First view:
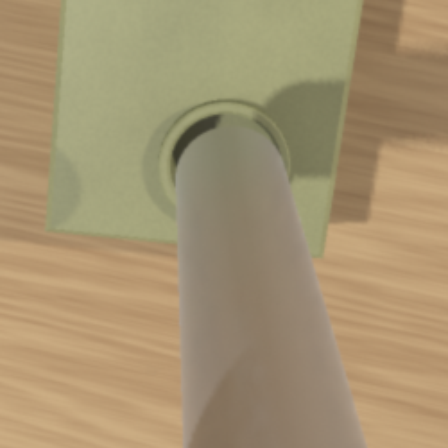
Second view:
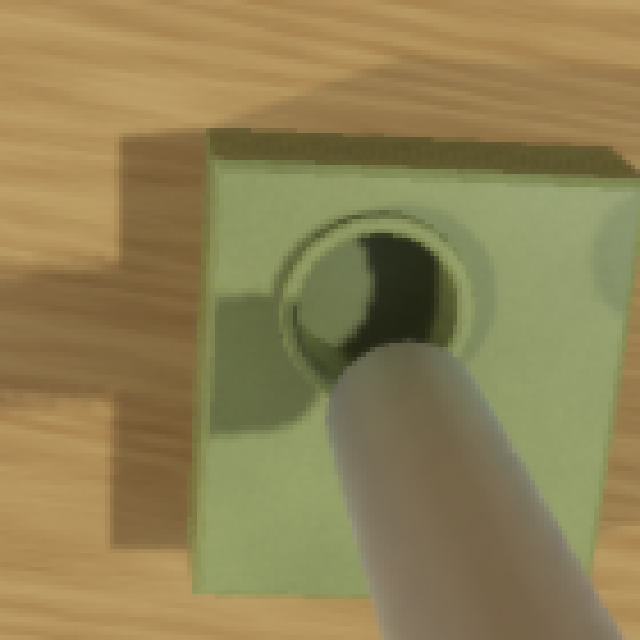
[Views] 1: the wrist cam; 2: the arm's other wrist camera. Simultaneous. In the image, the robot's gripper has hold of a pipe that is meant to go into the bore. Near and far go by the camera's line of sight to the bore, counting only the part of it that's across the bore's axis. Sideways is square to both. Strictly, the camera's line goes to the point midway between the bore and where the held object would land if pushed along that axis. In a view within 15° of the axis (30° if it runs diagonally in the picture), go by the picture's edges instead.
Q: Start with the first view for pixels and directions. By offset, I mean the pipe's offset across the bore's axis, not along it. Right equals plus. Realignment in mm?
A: -1 mm
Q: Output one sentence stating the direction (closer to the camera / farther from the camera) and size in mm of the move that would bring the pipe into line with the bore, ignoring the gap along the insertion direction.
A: Move it 5 mm farther from the camera.
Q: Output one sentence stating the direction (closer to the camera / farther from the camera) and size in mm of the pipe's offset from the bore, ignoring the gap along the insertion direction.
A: The pipe is 5 mm closer to the camera.
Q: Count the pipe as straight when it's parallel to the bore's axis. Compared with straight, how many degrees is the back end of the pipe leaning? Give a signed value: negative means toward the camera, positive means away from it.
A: +2°
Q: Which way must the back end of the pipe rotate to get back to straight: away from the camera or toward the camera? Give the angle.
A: Toward the camera, 2°
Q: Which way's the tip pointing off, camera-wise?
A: Toward the camera.
